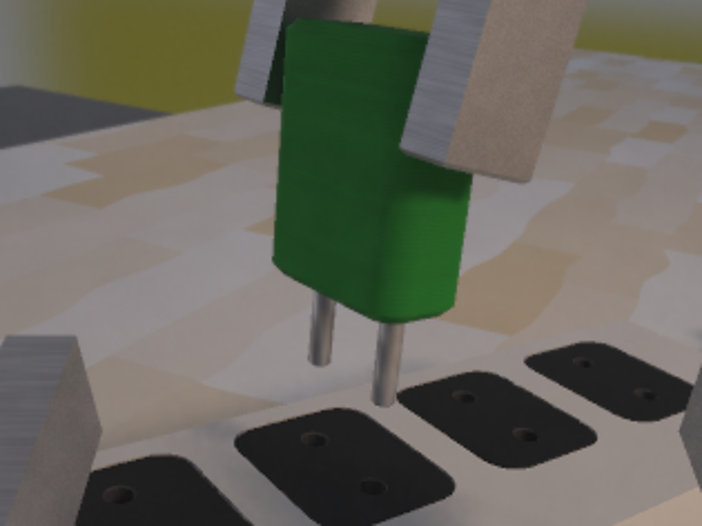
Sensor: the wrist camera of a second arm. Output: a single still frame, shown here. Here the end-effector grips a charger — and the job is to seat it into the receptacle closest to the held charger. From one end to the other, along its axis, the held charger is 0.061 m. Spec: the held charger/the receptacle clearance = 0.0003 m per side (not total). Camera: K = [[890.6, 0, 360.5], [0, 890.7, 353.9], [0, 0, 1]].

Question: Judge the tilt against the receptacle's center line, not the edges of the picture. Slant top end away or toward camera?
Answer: toward

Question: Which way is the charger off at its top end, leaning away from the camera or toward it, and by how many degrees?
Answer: Away from the camera, 2°
